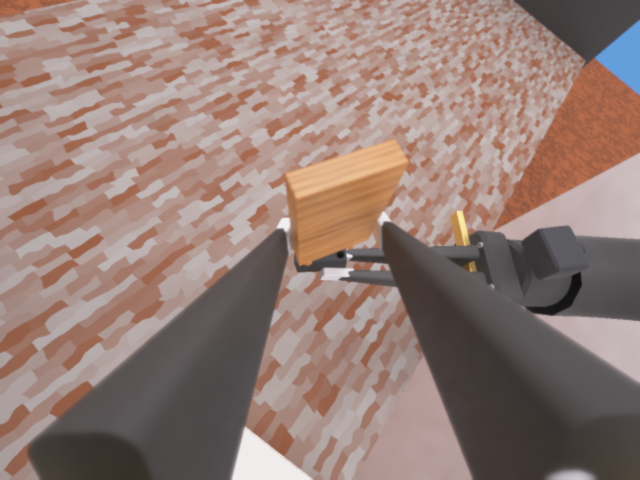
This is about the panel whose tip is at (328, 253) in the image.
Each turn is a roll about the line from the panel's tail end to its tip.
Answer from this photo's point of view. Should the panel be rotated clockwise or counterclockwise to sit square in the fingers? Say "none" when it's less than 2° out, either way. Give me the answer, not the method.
clockwise
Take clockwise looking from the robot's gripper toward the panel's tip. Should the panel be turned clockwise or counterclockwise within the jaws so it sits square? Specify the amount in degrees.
20° clockwise
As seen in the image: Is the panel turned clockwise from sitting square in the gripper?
no
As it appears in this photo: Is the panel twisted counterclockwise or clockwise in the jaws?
counterclockwise
